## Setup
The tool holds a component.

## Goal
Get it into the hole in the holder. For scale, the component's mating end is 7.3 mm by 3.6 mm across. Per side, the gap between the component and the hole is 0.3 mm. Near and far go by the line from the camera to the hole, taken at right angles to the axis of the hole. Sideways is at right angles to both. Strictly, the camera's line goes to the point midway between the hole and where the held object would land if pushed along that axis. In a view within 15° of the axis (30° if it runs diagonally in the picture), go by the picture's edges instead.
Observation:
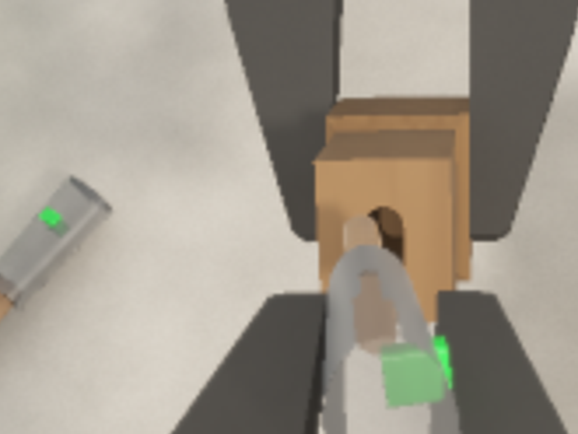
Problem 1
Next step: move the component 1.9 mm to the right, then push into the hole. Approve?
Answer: No. Tilt the component's tail end 8° to the left, pivoting on its tip. Roll it 5° clockwise, as seen from its tail end. Then make that move, and guide it straight in.

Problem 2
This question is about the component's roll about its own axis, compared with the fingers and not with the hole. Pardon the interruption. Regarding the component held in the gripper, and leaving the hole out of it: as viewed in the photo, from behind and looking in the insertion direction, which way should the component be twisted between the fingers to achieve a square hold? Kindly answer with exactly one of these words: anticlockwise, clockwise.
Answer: clockwise

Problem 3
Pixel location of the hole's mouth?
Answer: (384, 242)

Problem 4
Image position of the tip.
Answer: (363, 248)

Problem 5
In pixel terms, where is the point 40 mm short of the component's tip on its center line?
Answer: (387, 401)

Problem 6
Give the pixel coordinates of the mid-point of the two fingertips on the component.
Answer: (383, 306)

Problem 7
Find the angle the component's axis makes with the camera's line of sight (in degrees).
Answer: 16°

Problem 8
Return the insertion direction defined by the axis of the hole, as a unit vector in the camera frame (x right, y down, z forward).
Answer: [0.01, -0.33, 0.94]

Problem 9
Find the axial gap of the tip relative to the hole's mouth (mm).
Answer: 5.6 mm

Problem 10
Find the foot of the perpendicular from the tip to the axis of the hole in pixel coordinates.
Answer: (379, 256)

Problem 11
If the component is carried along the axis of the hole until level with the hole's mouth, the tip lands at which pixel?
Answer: (368, 235)

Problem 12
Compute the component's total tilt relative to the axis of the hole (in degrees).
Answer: 8°
